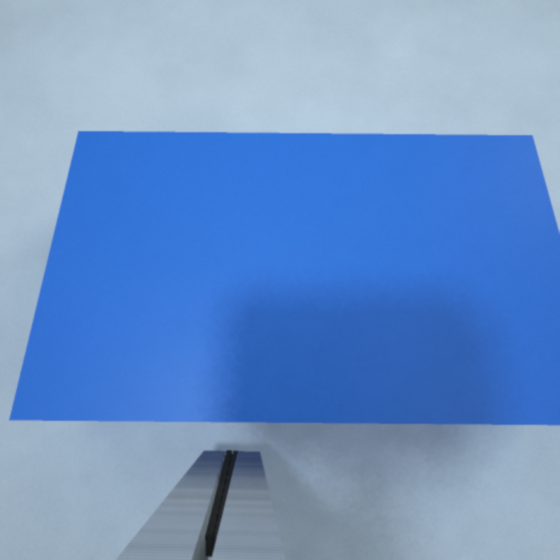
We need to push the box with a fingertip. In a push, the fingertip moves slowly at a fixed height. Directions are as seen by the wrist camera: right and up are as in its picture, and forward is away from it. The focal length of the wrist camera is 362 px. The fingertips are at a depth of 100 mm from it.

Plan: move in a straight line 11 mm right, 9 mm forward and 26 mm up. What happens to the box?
It slides along with almost no turn.

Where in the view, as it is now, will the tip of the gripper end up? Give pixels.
[273, 355]

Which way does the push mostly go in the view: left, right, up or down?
up

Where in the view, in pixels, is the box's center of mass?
[303, 278]
